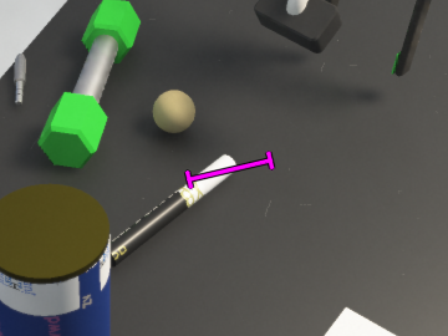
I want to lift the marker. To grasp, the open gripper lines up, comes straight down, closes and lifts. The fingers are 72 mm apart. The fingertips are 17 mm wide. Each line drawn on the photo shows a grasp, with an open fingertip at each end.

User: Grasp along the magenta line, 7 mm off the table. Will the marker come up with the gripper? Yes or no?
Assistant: No
